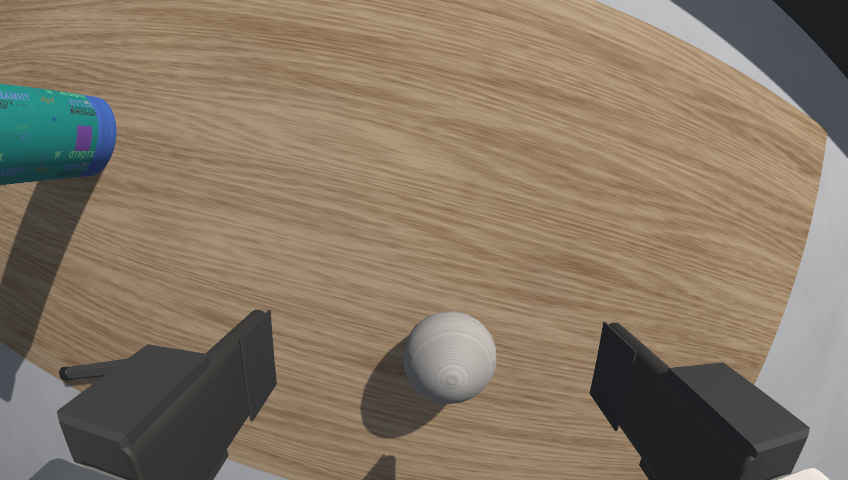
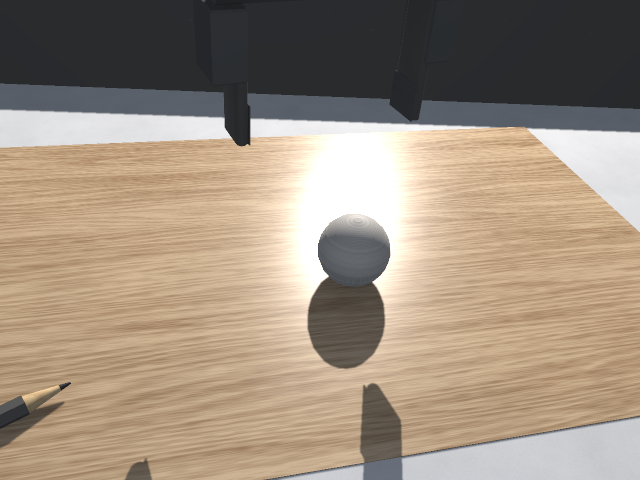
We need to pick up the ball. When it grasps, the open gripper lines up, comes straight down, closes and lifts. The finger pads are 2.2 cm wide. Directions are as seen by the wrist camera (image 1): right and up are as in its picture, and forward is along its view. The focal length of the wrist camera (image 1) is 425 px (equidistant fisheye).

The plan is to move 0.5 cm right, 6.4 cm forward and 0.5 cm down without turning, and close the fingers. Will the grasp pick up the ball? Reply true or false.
true

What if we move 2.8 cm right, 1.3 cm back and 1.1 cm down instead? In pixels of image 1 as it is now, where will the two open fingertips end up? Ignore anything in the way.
(372, 410) and (700, 398)

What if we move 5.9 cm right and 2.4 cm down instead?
(492, 435) and (740, 409)
